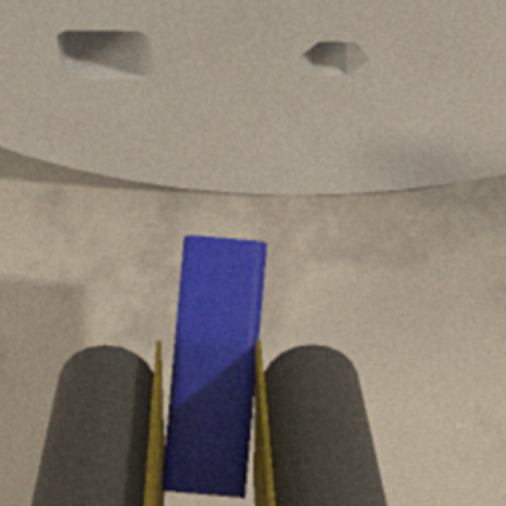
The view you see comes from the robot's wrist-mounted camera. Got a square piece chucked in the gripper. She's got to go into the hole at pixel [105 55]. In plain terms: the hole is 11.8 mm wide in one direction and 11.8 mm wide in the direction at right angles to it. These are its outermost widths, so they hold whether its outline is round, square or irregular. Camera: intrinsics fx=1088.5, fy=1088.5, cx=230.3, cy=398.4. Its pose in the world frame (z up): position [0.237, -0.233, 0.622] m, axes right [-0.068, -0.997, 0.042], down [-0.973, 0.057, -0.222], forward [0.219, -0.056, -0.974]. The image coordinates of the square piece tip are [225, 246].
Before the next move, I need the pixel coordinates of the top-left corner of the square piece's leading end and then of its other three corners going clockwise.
[183, 234], [268, 241], [264, 258], [185, 251]
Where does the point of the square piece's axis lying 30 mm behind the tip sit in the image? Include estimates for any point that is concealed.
[205, 473]
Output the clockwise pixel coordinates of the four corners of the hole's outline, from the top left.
[54, 29], [150, 31], [152, 79], [64, 78]
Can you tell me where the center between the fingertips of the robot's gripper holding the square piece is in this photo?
[209, 412]
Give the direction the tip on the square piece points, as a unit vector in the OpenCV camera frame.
[0.09, -0.99, 0.07]
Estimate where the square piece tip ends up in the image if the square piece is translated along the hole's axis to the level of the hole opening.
[224, 88]
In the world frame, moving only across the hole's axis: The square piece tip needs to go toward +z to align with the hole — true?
yes
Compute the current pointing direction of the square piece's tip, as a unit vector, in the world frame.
[0.98, -0.15, 0.16]
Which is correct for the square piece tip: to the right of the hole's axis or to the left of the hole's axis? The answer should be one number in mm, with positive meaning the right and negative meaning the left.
15.7
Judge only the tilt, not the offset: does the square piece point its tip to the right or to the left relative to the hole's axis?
right
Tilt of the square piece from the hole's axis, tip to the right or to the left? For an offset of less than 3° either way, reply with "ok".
right
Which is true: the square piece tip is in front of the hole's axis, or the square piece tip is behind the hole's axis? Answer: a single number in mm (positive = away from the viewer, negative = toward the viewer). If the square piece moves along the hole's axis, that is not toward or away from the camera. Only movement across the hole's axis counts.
7.6
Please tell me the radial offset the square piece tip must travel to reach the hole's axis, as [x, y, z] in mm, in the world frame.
[0.9, 15.6, 7.9]
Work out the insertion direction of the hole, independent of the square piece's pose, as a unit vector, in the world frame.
[1.00, -0.06, 0.00]
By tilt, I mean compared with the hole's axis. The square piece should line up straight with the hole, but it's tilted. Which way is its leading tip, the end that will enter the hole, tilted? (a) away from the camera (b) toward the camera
b
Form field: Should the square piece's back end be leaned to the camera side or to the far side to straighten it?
The back end should be leaned 9° to the camera side.
